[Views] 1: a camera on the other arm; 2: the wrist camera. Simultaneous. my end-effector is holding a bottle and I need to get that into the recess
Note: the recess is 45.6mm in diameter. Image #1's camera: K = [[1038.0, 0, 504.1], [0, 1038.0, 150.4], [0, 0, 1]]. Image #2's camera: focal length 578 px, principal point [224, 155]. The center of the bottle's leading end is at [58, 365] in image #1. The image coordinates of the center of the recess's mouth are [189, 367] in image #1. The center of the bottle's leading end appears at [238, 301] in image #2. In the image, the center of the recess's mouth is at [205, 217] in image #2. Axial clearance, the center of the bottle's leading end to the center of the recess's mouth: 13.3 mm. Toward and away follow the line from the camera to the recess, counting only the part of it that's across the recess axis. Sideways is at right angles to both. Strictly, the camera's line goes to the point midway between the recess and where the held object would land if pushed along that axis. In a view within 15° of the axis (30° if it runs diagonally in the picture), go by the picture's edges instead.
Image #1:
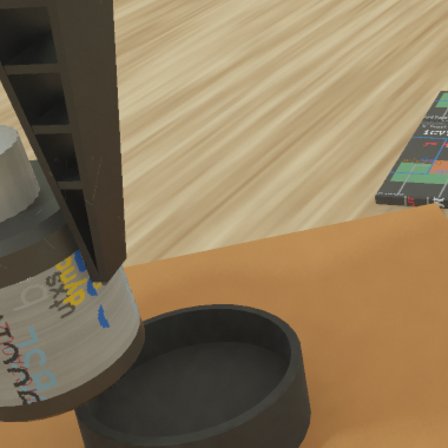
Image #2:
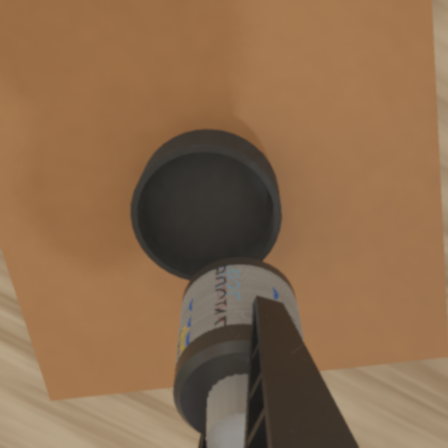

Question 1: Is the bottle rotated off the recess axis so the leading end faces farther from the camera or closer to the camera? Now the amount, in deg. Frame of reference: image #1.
farther, 1°

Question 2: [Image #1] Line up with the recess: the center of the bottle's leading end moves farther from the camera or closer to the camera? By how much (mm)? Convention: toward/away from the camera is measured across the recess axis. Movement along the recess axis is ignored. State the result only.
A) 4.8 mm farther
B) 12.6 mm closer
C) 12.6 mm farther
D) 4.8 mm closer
A

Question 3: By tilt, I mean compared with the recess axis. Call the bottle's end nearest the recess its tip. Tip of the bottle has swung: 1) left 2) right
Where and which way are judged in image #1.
2

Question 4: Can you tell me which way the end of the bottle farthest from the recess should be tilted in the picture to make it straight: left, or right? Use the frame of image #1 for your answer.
Right
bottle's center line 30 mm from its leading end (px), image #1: [8, 247]
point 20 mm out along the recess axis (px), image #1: [173, 293]
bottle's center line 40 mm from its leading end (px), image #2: [242, 400]
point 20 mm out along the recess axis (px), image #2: [201, 246]
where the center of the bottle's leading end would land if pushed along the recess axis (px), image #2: [239, 279]
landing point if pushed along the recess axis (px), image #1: [73, 415]
